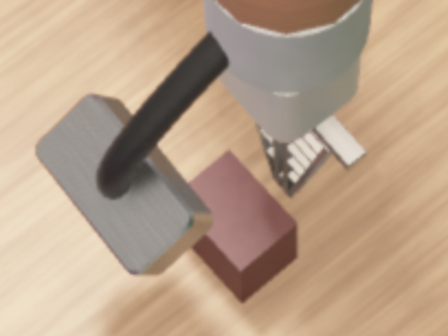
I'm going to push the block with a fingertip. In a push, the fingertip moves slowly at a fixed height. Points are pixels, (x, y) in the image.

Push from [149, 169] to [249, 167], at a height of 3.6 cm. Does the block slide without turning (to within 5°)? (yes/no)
no
